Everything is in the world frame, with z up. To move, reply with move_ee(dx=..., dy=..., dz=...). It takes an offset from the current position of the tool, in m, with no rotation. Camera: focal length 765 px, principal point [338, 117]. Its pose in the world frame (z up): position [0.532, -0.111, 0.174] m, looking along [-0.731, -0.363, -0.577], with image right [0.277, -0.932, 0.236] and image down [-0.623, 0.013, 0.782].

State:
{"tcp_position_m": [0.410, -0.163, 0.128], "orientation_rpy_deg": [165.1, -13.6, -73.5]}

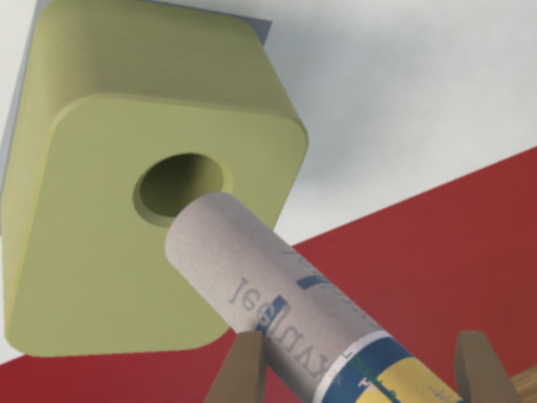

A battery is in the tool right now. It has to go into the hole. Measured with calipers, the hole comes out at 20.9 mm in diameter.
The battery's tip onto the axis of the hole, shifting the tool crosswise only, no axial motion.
move_ee(dx=-0.016, dy=-0.004, dz=0.004)

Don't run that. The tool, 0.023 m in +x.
move_ee(dx=0.023, dy=0.000, dz=0.000)
